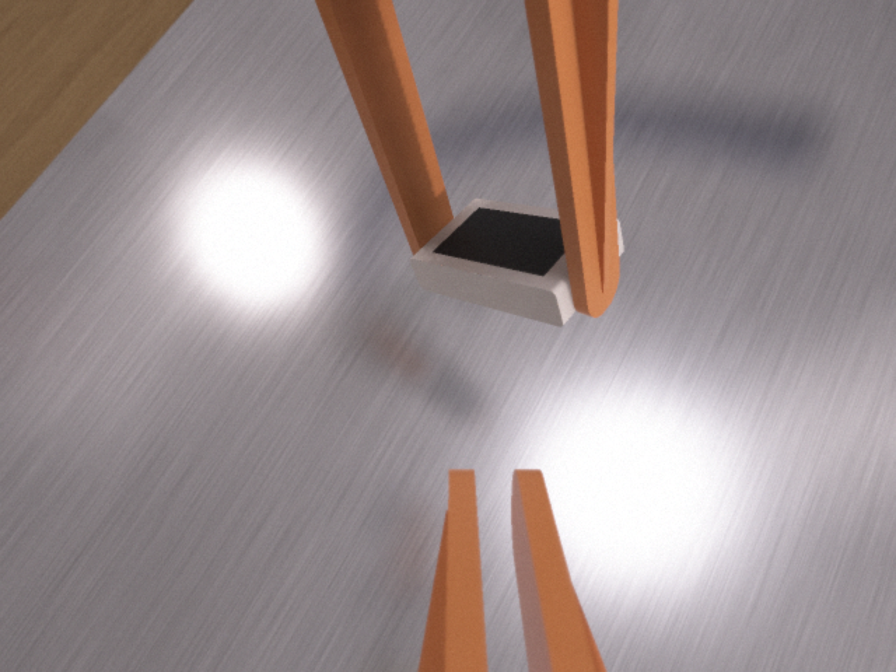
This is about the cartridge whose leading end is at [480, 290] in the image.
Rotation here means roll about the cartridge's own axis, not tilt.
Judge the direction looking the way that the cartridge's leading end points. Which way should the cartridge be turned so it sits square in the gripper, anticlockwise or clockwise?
anticlockwise

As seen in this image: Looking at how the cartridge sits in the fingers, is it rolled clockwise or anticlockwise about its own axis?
anticlockwise

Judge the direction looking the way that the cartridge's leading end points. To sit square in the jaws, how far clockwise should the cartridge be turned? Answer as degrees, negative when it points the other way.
-5
